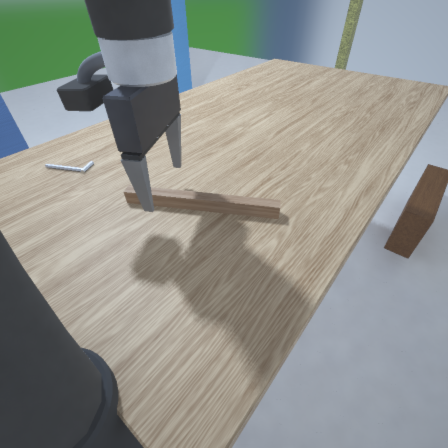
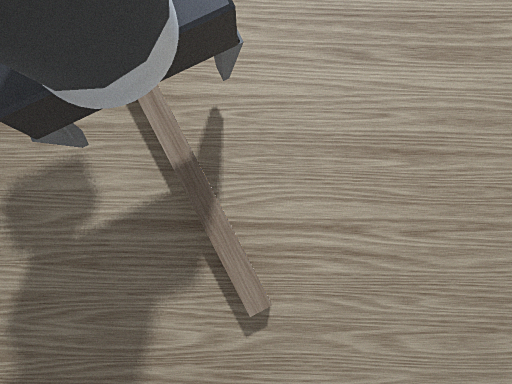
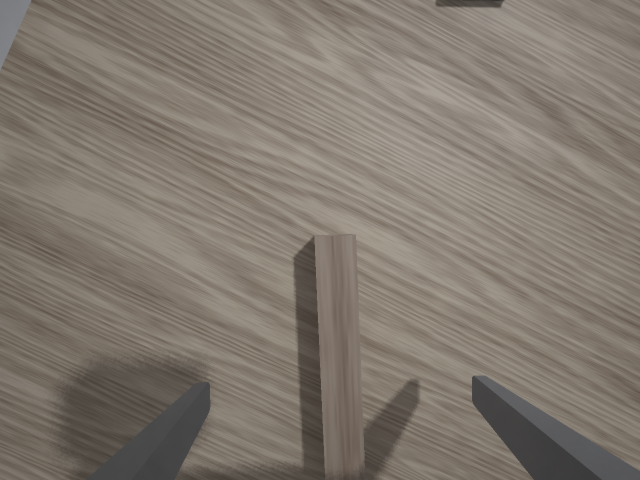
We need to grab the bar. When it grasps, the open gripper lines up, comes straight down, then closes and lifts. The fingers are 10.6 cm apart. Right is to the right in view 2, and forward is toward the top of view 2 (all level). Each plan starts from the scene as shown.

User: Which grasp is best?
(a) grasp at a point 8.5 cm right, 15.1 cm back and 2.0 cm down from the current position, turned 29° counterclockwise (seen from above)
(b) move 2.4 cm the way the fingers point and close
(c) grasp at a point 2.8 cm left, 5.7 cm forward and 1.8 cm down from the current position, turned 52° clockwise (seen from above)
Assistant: (b)
